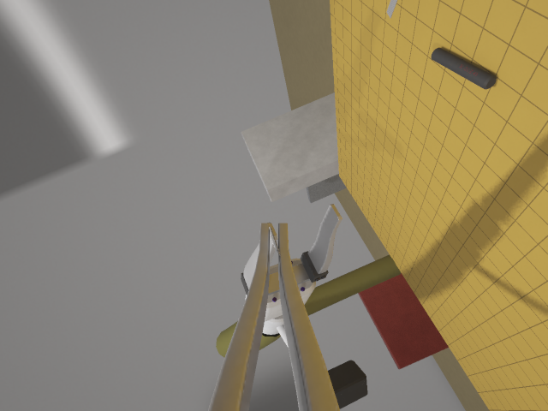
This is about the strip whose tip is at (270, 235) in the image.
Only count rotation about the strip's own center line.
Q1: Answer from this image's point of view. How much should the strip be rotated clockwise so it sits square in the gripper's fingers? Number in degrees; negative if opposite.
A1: 20
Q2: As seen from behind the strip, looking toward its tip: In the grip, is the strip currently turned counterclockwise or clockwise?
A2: Counterclockwise
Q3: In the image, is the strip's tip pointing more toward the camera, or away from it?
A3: Away
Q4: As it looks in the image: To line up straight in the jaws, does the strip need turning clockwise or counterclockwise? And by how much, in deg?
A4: Clockwise, 20 deg
